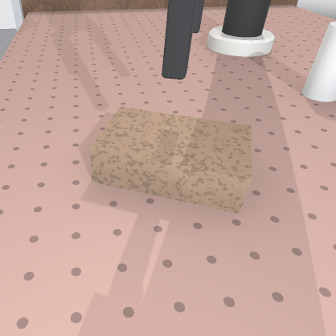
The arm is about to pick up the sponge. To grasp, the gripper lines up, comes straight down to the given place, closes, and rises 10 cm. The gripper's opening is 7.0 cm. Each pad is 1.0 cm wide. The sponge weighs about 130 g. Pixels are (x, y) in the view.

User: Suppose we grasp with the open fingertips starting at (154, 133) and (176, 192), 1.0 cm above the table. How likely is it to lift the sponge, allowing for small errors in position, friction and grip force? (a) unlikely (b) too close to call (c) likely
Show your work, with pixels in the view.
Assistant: Way in: a finger hits the sponge at (151, 113).
Answer: a
